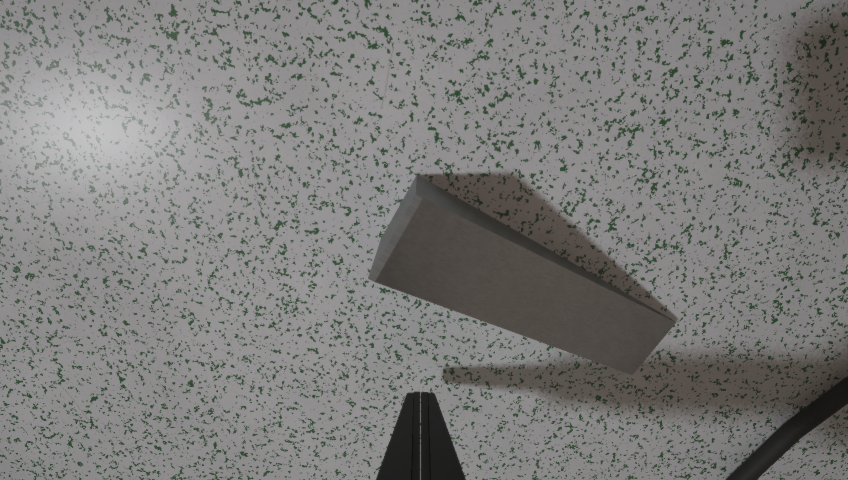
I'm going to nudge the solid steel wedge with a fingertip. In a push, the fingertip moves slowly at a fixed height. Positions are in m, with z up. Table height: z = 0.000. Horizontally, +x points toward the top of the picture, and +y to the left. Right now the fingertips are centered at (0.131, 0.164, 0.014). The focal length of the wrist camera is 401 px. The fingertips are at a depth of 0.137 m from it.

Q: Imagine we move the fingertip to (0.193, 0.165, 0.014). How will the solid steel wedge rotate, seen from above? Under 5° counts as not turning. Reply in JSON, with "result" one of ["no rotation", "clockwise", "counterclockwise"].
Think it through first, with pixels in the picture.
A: The push goes from (420, 399) to (414, 223).
In the picture, it goes mostly up.
The center of mass is at (501, 273).
The push's line passes left of the center of mass.
Pushing up, left of the center of mass, turns it clockwise.
Answer: {"result": "clockwise"}

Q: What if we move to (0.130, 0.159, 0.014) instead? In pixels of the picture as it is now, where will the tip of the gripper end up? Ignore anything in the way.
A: (433, 401)
